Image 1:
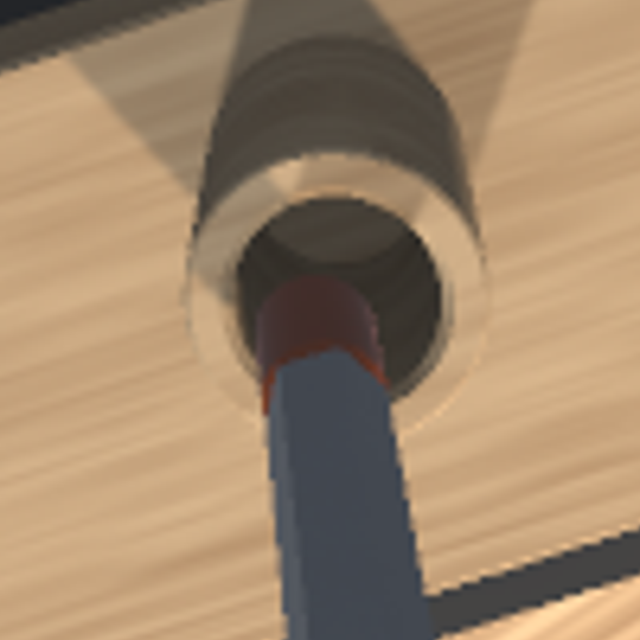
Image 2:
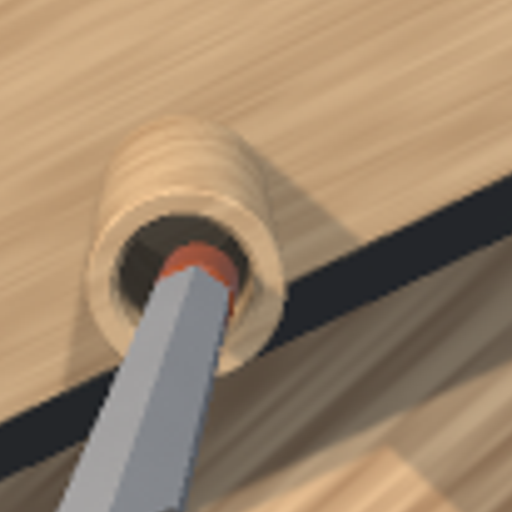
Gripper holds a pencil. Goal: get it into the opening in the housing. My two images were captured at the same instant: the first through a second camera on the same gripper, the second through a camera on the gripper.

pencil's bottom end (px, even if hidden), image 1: [314, 326]
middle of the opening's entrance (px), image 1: [337, 304]
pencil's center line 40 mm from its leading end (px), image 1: [351, 587]
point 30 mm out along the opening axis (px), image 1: [338, 440]
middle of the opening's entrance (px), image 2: [185, 287]
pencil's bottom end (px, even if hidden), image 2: [199, 281]
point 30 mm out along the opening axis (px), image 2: [187, 376]
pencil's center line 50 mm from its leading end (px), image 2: [164, 390]
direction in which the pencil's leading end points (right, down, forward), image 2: [0.14, -0.04, 0.99]
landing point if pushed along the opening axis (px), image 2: [199, 276]
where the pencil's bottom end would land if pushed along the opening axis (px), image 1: [314, 318]
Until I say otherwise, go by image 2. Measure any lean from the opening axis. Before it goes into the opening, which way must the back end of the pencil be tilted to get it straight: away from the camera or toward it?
The back end must be tilted 6° away from the camera.
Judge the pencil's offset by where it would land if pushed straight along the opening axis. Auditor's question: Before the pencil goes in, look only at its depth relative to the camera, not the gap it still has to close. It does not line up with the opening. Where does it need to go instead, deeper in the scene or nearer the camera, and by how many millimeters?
Deeper in the scene, 1.3 mm
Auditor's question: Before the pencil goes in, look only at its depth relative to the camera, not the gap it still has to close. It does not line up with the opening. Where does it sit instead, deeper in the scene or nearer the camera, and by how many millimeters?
Nearer the camera, 1.3 mm
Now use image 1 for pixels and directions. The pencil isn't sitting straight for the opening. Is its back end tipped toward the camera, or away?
Away
